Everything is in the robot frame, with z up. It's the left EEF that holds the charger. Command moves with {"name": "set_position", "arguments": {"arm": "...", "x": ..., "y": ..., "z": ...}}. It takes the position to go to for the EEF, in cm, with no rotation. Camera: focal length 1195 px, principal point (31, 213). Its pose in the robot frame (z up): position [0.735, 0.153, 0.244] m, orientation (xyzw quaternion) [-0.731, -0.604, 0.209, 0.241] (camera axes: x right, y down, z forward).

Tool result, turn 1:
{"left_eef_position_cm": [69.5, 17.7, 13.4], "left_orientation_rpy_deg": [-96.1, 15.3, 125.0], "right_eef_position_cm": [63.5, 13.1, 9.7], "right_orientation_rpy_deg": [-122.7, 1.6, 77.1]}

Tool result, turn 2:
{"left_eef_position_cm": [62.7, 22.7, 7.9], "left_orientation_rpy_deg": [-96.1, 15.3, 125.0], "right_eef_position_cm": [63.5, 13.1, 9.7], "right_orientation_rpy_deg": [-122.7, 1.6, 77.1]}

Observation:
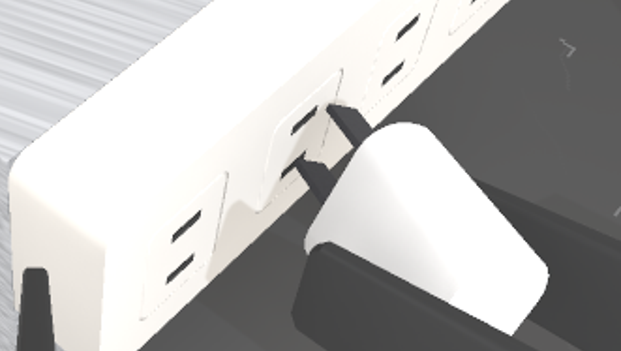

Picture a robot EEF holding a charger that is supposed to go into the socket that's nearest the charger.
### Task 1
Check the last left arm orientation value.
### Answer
[-96.1, 15.3, 125.0]
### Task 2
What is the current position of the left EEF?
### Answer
[62.7, 22.7, 7.9]
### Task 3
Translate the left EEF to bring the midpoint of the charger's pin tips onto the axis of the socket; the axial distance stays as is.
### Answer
{"name": "set_position", "arguments": {"arm": "left", "x": 63.0, "y": 22.3, "z": 8.0}}
